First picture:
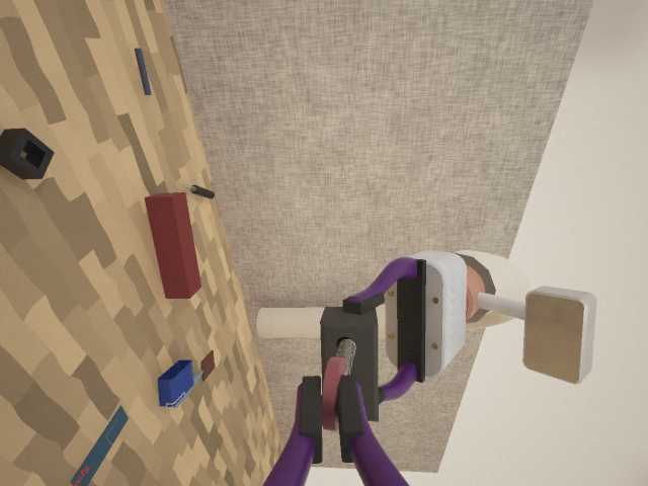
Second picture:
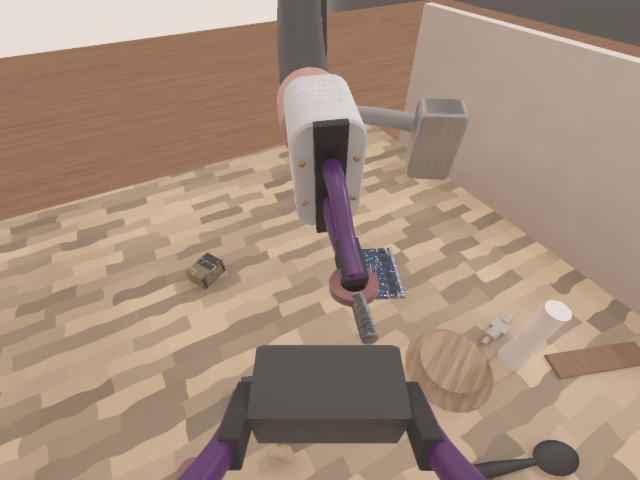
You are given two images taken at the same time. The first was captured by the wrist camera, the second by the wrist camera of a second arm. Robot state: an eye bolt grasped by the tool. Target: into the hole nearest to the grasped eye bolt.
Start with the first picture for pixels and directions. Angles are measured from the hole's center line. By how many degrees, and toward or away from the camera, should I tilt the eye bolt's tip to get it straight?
8.2 degrees, away from the camera.
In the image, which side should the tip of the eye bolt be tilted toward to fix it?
Left
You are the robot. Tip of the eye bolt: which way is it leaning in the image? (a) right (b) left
a
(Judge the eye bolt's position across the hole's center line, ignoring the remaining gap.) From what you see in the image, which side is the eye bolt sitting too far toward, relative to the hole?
The right
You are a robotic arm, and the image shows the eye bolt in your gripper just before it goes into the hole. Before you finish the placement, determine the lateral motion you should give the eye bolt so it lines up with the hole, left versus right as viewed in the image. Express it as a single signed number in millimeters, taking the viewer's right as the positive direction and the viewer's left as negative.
-1.5 mm
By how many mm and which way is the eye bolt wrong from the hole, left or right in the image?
1.5 mm right
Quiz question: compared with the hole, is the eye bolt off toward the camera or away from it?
Toward it
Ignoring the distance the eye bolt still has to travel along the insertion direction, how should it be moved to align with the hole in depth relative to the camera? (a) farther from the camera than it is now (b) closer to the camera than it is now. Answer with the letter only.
a
